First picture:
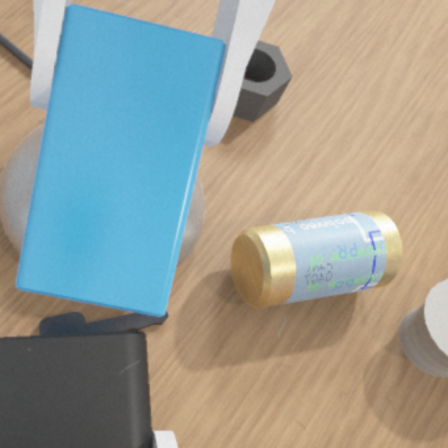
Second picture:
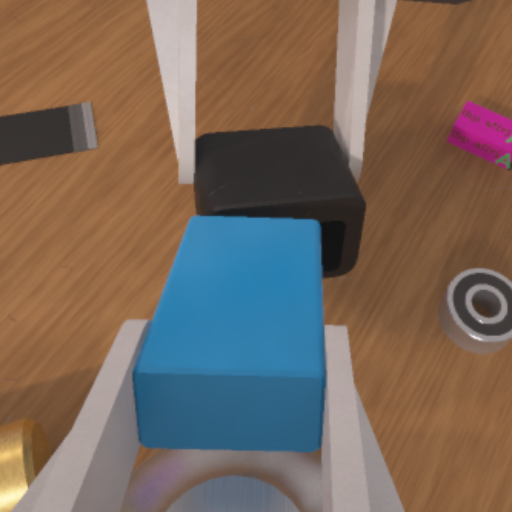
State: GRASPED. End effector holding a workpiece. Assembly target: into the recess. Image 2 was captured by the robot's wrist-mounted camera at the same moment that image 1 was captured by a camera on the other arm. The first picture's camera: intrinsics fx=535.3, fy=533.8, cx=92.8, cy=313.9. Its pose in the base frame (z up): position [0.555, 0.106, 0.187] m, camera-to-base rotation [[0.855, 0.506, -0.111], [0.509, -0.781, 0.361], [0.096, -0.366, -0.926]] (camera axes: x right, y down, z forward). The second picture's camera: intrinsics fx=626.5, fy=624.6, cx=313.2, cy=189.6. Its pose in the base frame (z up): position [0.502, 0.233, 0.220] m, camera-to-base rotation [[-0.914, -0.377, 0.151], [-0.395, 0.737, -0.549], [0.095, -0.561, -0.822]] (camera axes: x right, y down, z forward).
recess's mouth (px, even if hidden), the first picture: x=47, y=338
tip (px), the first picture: x=88, y=298
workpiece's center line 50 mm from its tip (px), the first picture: x=131, y=91
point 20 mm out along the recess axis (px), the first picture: x=44, y=264
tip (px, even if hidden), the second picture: x=254, y=248
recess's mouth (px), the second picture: x=284, y=252
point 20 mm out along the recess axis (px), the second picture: x=298, y=301
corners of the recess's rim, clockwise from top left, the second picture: x=222, y=232, x=346, y=219, x=339, y=270, x=223, y=284
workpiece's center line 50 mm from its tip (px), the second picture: x=236, y=370
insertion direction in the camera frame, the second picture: [-0.23, -0.62, 0.75]
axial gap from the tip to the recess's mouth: 9 mm
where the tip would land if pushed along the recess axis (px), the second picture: x=250, y=227
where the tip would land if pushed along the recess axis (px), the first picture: x=90, y=334

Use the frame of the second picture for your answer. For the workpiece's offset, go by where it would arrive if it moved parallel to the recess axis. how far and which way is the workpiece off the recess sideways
8 mm left

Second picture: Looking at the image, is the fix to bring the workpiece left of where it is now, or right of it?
The fix is to bring it right.

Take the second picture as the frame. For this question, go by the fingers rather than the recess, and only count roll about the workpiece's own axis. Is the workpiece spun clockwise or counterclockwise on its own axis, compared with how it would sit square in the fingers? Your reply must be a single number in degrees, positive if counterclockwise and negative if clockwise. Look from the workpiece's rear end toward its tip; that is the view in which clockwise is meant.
0

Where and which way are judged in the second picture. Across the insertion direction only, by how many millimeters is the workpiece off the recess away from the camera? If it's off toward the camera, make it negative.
-14 mm

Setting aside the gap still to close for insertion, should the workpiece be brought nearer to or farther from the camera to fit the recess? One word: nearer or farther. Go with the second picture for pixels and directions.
farther

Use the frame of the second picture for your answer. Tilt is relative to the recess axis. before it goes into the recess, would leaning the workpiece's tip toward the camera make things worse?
no

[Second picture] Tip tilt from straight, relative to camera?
17° away from the camera.

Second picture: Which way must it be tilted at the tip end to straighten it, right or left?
left

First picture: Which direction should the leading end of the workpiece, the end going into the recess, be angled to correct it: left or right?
right

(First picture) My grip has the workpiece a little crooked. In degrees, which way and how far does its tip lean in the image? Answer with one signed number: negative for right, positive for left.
14°
